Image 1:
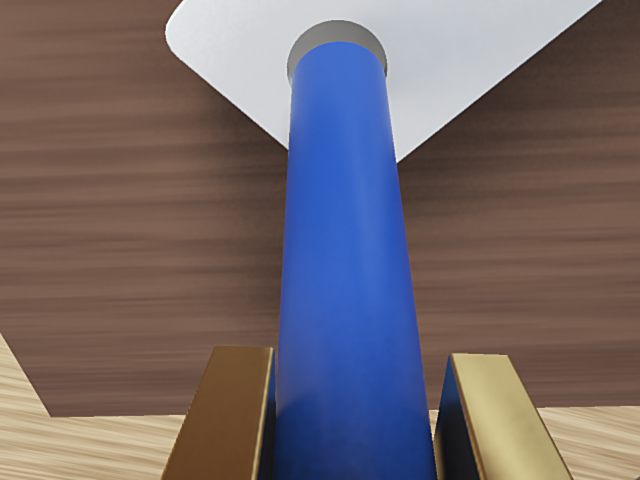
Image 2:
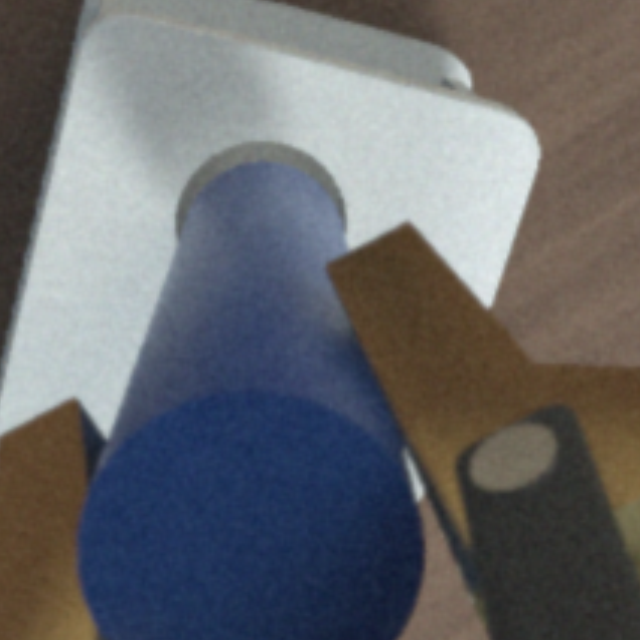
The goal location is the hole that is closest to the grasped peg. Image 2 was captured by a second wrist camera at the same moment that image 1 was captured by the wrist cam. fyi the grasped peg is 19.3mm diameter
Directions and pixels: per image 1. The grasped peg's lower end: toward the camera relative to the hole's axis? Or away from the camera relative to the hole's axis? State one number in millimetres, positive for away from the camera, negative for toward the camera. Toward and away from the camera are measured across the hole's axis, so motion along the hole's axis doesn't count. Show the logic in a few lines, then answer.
Image 1: tip at (338, 84), hole at (337, 70)
Image 2: tip at (263, 240), hole at (261, 224)
Let g be the gap along the axis, d the offset away from image 1's camera, and s the offset to the right in image 1
s ≈ 0.2 mm
In image 1 it looks 2.6 mm out along the axis: 0.39 g + 0.92 d = 2.6
In image 2 it looks 1.9 mm out along the axis: 0.31 g - 0.91 d + 0.27 s = 1.9
Solving: g = 6.3 mm, d = 0.1 mm
Answer: 0.1
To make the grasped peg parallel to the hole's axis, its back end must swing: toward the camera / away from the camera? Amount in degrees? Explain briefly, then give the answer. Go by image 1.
Tip at (338, 84)
50 mm back along its center line: (346, 277)
If it were straight, that would be at (344, 236)
The difference has a component of 44.7 px away from the camera
At about 5.18 px/mm, that's 44.7 / 5.18 = 8.6 mm
Its back end leans asin(8.6 / 50) = 10° that way, so its tip points toward the camera
Answer: Toward, 10 degrees
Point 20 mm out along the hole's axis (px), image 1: (338, 114)
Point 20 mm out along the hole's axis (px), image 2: (277, 279)
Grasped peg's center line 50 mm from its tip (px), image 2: (260, 339)
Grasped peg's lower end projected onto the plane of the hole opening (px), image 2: (258, 224)
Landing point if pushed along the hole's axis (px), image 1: (338, 71)
